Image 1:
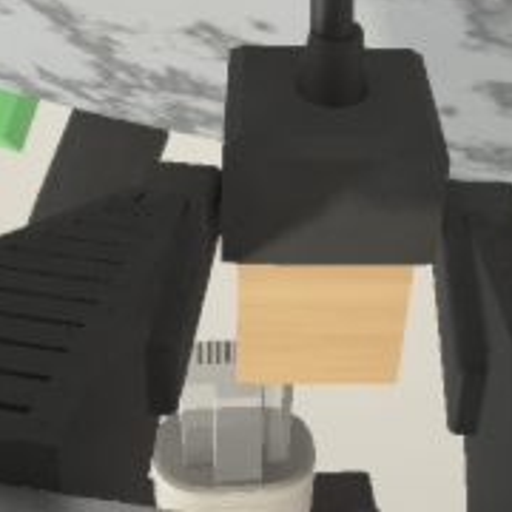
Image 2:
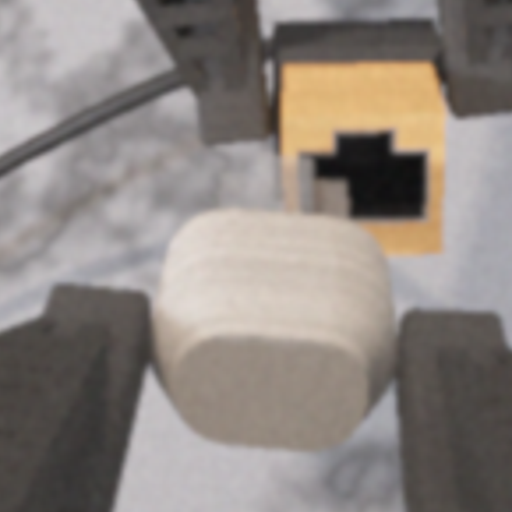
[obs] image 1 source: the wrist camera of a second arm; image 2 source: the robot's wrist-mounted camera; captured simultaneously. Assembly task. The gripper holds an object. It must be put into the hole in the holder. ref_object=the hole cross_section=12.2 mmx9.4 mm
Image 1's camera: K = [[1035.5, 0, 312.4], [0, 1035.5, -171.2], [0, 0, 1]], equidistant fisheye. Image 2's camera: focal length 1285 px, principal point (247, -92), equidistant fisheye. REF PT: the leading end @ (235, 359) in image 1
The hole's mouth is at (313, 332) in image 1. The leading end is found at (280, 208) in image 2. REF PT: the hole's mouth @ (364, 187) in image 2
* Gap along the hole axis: 4.6 mm
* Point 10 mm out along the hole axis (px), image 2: (368, 230)
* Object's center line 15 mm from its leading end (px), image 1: (233, 445)
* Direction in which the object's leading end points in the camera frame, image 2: [0.04, -0.18, 0.98]
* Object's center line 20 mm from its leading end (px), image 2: (275, 309)
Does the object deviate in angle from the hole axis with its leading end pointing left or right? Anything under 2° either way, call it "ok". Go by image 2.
ok
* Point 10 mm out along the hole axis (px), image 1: (308, 394)
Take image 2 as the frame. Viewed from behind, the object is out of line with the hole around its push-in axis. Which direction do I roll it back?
Counterclockwise
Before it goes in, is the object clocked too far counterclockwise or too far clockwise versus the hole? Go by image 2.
clockwise
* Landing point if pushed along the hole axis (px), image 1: (235, 329)
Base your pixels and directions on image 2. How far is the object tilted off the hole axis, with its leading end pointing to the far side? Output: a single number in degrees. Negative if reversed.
0
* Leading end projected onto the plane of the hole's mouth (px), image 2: (281, 189)
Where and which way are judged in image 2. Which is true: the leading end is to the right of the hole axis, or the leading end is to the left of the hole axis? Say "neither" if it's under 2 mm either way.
Left
